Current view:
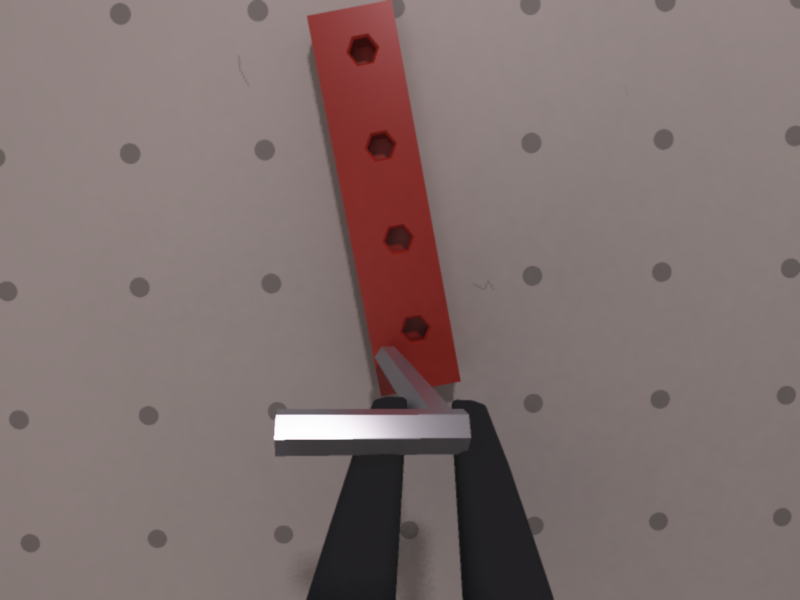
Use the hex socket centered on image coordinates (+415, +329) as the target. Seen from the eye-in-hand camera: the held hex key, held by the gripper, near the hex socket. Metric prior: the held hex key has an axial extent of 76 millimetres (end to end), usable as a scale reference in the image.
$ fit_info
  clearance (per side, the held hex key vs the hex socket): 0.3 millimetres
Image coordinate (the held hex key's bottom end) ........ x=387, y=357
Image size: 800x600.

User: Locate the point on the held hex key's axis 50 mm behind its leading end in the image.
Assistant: x=418, y=398
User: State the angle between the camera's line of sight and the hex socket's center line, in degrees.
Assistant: 9°
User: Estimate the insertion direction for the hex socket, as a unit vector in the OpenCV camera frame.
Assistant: [-0.02, -0.09, 1.00]
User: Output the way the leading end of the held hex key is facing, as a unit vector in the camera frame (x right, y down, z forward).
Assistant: [-0.14, -0.06, 0.99]
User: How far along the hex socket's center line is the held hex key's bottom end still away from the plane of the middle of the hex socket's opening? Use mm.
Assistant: Can't tell exactly when looking along the axis: about 3 to 21 mm. A look from the side would help.
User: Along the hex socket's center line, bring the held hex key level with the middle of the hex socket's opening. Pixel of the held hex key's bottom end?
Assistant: x=387, y=352
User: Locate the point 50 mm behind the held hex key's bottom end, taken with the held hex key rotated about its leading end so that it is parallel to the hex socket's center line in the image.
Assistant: x=385, y=406
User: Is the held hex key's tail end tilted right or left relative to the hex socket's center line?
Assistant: right
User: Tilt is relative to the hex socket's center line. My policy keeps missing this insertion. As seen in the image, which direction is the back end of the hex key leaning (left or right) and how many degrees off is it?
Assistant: Right, 7 degrees
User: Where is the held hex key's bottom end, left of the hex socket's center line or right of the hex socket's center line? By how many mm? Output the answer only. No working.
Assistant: left, 8.1 mm
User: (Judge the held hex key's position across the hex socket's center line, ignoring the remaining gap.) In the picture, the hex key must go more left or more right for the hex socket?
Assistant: More right
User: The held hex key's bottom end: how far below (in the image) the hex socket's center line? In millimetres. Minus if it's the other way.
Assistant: 6.5
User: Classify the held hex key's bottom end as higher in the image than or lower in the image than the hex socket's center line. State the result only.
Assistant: lower
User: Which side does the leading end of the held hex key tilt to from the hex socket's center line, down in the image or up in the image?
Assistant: down
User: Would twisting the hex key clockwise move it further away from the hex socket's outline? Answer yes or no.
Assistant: Yes
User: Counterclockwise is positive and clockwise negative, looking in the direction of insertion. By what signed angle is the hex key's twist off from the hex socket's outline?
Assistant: -13°
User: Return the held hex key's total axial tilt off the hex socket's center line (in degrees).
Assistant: 7°
